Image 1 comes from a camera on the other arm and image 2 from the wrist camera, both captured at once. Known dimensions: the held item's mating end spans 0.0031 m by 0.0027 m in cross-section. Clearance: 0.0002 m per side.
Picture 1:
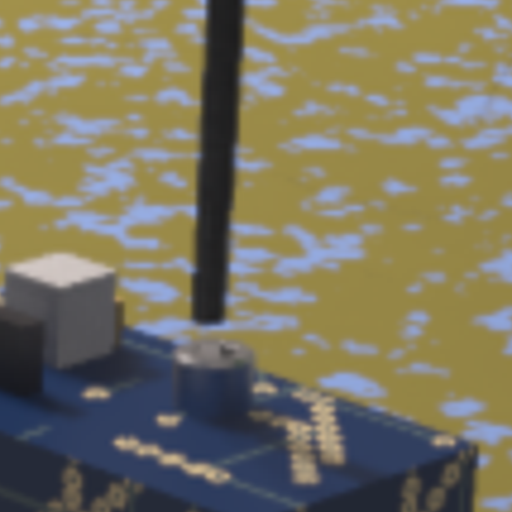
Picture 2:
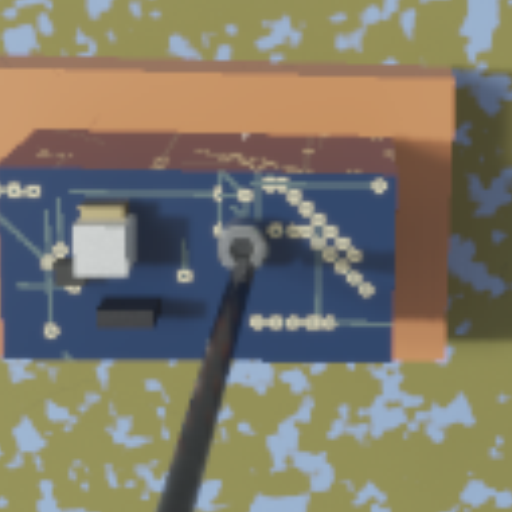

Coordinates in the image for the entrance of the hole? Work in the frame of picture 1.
(215,349)
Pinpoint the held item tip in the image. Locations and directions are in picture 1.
(208,321)
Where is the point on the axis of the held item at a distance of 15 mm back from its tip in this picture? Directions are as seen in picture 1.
(218,135)
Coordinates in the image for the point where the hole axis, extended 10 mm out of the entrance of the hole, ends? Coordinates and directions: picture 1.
(222,227)
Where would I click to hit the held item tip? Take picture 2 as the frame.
(243,267)
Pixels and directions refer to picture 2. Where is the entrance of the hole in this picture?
(242,250)
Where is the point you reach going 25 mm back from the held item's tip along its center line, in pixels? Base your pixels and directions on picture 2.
(224,335)
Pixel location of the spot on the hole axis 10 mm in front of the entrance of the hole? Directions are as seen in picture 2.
(235,273)
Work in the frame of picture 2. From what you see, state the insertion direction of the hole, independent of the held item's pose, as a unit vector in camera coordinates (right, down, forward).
[-0.08, -0.25, 0.96]
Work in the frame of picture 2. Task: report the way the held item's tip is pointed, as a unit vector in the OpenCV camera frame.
[-0.08, -0.25, 0.96]
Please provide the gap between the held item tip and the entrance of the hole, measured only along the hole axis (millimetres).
2.7
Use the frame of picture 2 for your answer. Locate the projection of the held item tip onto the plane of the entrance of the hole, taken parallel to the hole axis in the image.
(245,261)
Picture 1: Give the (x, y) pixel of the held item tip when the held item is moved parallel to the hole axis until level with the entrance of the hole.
(206,354)
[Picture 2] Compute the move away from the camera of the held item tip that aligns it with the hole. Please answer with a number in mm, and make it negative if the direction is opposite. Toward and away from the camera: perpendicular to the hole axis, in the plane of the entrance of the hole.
-1.3
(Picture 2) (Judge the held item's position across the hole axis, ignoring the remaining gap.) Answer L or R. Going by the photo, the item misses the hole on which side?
R
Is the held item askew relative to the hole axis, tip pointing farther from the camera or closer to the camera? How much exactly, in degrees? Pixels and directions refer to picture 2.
0 degrees
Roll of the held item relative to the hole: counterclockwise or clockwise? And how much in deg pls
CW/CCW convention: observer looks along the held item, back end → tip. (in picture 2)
Can't tell exactly from this view: probably between 27 degrees clockwise and 13 degrees counterclockwise. I'd look again from closer, or from another side.
